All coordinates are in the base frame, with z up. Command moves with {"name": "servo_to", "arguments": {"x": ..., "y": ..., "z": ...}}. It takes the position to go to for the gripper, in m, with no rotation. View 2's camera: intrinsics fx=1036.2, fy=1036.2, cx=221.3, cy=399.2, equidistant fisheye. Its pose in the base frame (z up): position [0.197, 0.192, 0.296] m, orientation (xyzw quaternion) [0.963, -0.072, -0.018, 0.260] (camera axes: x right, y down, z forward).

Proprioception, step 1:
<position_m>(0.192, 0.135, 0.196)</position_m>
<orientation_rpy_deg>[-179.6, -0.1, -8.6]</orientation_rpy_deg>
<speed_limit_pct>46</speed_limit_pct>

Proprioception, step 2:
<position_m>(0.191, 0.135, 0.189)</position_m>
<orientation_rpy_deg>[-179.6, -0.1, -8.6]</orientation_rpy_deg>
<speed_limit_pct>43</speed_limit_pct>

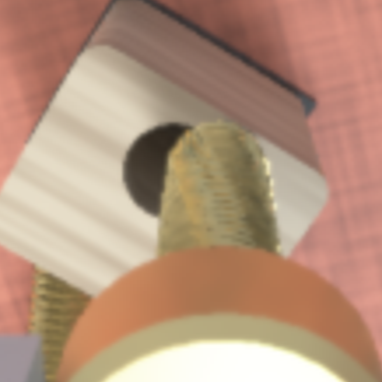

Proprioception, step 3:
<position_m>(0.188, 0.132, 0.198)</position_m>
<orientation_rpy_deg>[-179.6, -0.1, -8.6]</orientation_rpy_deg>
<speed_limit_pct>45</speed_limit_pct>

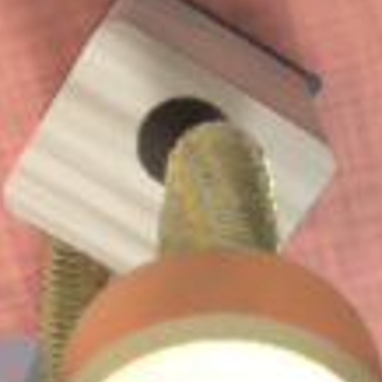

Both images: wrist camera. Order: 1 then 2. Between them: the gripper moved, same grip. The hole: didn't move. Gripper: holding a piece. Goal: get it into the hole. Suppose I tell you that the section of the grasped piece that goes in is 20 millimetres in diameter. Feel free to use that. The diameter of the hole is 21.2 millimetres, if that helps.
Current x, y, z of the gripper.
(0.188, 0.132, 0.198)
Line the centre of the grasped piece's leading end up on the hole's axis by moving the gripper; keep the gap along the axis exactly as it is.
{"name": "servo_to", "arguments": {"x": 0.181, "y": 0.133, "z": 0.198}}
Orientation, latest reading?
[-179.6, -0.1, -8.6]
